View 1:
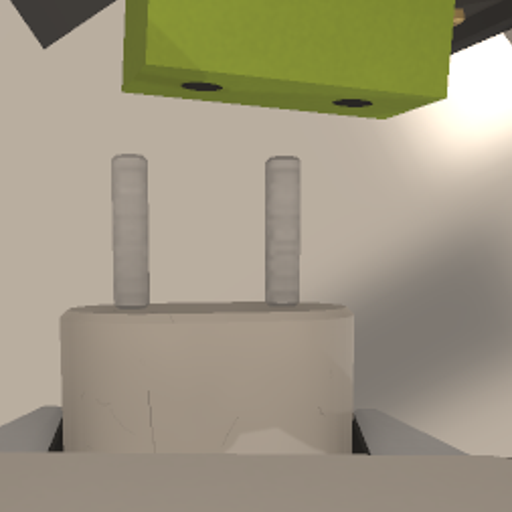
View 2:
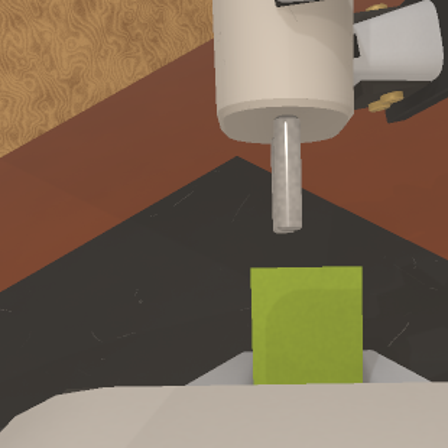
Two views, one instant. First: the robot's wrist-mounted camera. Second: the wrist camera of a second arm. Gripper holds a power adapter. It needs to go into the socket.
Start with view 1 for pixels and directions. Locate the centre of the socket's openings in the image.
(278, 95)

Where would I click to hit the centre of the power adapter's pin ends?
(207, 156)

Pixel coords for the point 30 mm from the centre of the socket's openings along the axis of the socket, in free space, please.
(263, 346)

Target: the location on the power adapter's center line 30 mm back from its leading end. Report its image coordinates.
(208, 399)

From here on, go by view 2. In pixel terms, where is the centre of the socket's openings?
(306, 270)

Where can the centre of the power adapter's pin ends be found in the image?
(286, 231)

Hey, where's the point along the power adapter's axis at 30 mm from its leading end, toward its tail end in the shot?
(282, 59)

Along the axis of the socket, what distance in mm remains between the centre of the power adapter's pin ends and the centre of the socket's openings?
7.4 mm

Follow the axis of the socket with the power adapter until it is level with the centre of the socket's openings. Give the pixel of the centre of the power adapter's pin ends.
(287, 271)

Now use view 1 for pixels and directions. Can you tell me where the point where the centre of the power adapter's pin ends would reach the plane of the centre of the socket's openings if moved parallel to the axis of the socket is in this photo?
(210, 94)

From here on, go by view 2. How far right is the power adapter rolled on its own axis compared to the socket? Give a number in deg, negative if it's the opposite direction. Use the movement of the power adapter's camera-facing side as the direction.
+5

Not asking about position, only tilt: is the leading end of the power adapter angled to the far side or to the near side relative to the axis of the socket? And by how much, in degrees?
Far side, 4°

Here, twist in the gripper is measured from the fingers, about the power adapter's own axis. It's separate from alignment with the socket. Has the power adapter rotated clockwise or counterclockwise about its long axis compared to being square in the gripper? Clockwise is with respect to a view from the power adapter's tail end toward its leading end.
Clockwise

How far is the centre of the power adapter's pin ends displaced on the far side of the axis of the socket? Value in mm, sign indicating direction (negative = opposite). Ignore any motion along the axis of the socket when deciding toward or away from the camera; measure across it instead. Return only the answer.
+7.5

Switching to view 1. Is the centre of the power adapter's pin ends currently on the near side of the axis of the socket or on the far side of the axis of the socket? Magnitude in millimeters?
Far side, 1.3 mm

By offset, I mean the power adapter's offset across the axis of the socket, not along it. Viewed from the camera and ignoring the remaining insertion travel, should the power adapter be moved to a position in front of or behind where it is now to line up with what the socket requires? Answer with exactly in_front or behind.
in_front
